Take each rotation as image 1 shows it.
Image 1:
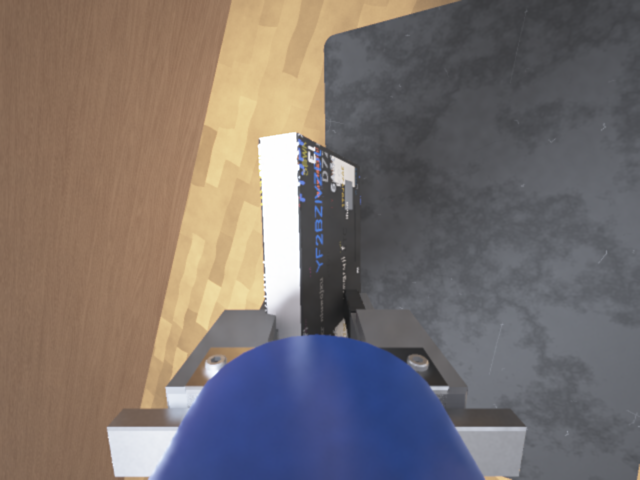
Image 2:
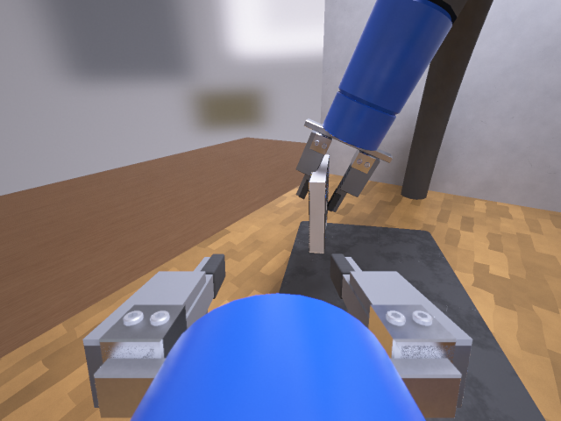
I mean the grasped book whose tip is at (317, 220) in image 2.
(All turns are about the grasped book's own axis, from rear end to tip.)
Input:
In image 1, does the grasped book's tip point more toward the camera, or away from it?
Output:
Away
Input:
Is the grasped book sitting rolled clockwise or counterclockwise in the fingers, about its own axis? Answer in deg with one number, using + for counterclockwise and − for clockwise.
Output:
-24
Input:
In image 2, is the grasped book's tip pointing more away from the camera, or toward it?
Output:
Toward
